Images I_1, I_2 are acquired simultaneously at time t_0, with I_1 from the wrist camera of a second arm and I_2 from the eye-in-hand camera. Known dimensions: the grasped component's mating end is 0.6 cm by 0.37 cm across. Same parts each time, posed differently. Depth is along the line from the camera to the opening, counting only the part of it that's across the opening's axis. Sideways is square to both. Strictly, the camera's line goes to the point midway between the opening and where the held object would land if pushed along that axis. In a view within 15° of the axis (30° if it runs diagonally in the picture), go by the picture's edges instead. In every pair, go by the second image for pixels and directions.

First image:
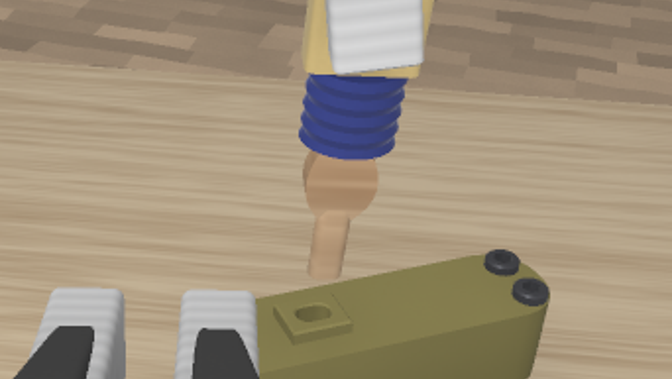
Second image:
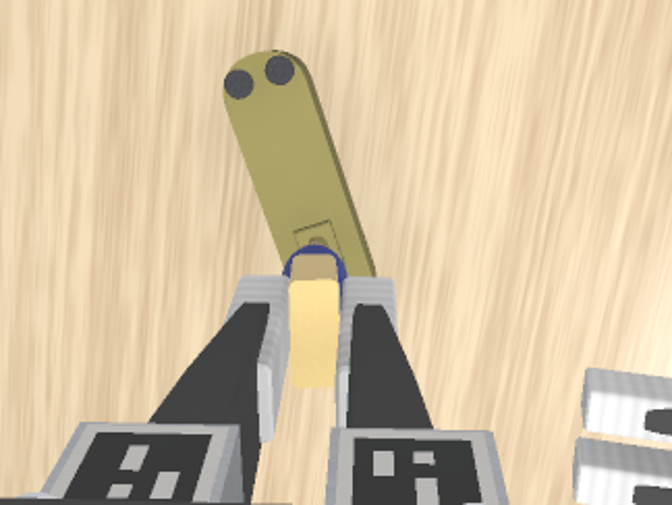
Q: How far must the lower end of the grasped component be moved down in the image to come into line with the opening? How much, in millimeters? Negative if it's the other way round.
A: 1.3
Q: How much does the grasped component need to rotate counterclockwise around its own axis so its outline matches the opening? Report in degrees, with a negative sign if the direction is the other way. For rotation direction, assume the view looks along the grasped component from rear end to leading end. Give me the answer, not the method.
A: 18
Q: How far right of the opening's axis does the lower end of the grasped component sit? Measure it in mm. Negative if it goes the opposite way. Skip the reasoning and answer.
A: -0.4
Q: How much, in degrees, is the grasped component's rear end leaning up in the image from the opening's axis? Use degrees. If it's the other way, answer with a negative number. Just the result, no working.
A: 2
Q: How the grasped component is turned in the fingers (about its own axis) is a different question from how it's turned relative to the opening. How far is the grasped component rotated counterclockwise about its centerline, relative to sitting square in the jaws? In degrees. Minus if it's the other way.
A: 1
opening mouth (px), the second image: (318, 249)

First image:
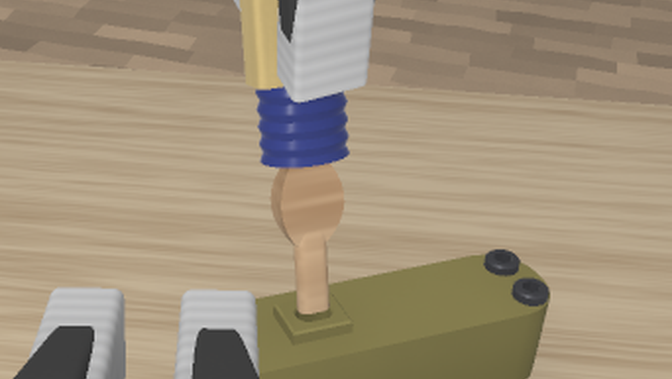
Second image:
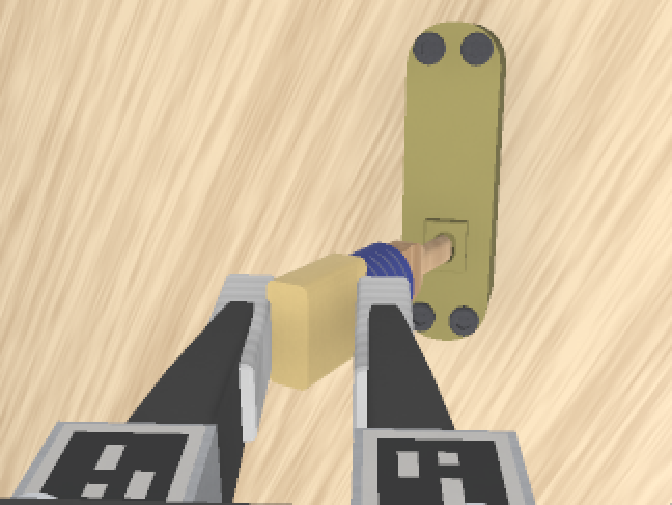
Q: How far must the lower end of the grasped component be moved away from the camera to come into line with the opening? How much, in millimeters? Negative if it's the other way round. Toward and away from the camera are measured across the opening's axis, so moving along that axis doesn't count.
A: 0.0
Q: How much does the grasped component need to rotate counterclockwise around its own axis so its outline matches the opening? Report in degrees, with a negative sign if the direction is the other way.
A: 0
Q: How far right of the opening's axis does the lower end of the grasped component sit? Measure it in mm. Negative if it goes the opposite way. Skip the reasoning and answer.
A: 0.0
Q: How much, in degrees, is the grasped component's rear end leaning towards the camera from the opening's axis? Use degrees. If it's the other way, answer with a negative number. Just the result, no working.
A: -8
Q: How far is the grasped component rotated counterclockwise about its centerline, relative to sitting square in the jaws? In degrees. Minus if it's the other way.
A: 0
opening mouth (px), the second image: (444, 247)

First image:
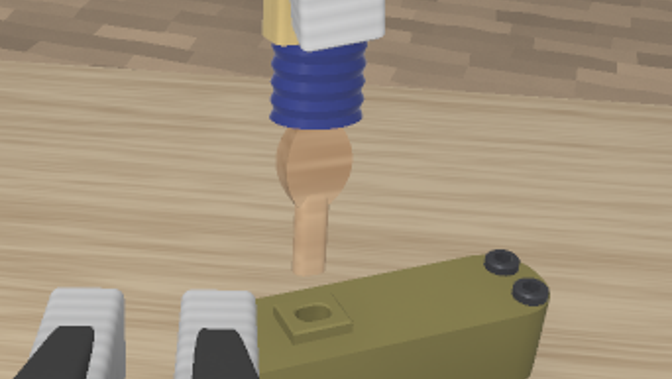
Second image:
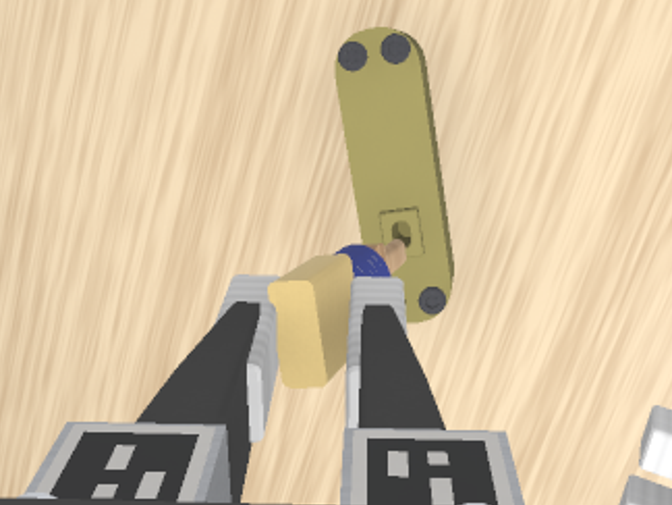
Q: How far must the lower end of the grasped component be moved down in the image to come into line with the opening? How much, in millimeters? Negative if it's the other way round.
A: -1.7
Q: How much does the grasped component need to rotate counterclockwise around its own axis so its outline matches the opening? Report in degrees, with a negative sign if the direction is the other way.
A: 1
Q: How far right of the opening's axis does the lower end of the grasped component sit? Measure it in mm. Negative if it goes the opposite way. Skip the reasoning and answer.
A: 0.4
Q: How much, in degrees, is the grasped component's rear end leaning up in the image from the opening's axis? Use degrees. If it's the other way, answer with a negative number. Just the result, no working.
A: 1
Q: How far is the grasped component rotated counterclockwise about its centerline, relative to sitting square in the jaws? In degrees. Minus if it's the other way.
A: 9
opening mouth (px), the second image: (401, 235)

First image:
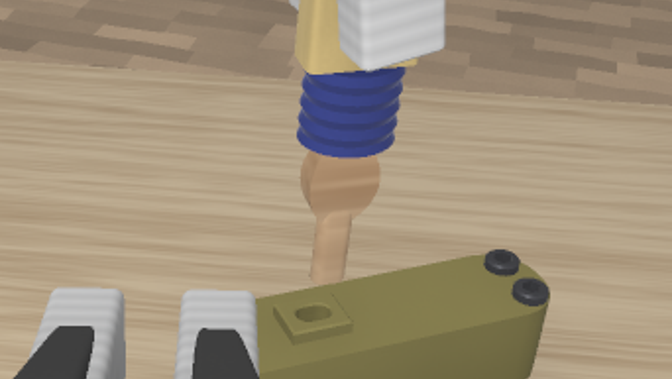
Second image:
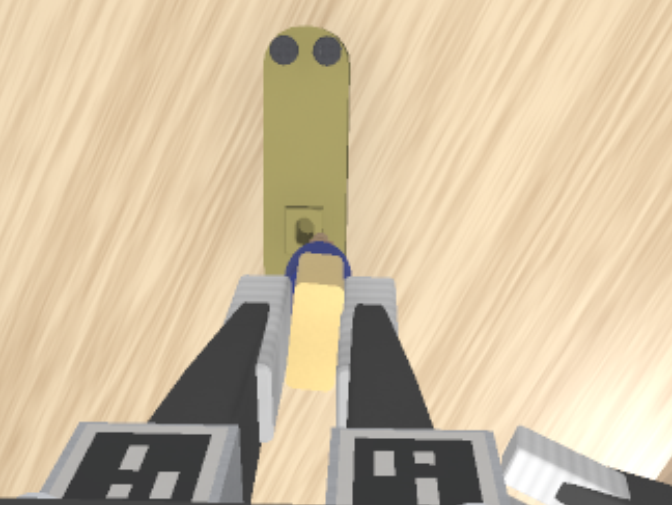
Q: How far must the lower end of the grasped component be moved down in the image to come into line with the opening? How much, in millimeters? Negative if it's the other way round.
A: -0.6
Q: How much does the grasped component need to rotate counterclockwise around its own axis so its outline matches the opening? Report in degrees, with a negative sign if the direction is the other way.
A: 5
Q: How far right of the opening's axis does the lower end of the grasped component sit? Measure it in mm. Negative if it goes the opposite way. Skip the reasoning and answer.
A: 4.6
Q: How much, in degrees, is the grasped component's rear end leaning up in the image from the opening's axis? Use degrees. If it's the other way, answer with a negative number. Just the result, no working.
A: 0
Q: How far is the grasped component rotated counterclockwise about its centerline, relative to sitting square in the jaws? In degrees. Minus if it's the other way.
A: -6
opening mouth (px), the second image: (303, 231)

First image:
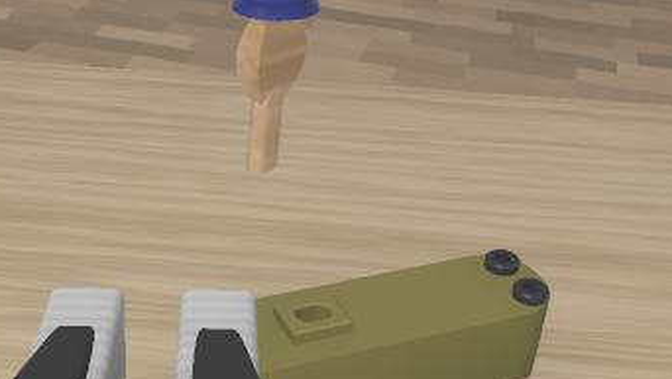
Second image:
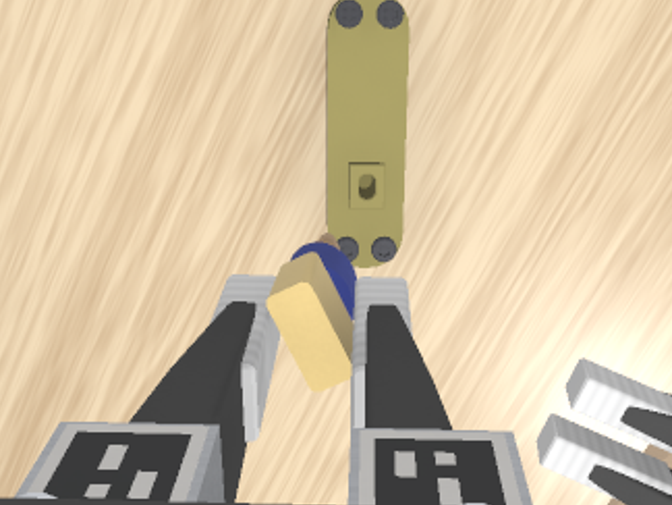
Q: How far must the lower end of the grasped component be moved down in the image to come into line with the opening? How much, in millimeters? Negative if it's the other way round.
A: -7.4
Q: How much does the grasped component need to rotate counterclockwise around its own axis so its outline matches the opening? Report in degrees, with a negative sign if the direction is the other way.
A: -26
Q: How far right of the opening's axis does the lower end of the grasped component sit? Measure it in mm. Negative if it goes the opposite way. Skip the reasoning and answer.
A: -10.1
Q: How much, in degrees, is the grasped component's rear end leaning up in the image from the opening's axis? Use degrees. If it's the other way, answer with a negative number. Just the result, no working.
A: 4
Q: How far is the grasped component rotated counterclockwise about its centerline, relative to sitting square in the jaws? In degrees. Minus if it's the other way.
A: 26
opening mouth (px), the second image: (367, 187)
